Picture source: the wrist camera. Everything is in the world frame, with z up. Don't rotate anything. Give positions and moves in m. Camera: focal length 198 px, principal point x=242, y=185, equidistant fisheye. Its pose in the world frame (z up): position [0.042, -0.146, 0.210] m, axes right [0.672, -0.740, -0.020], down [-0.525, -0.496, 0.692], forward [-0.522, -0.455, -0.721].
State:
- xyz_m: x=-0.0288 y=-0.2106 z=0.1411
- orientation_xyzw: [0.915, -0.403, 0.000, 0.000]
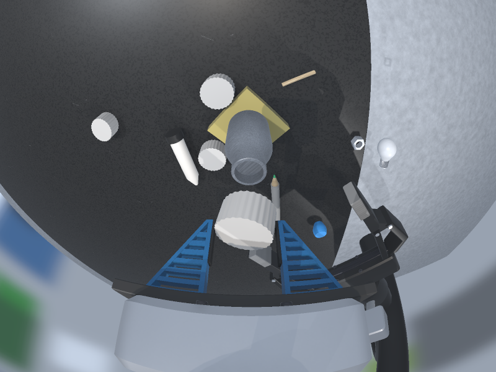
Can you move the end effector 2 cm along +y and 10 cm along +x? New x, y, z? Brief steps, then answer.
Now at x=-0.0288 y=-0.2106 z=0.1411
Move by x=0.1000 y=0.0200 z=0.0000
x: -0.0288 + 0.1000 = 0.0712
y: -0.2106 + 0.0200 = -0.1906
z: 0.1411 + 0.0000 = 0.1411
Answer: x=0.0712 y=-0.1906 z=0.1411
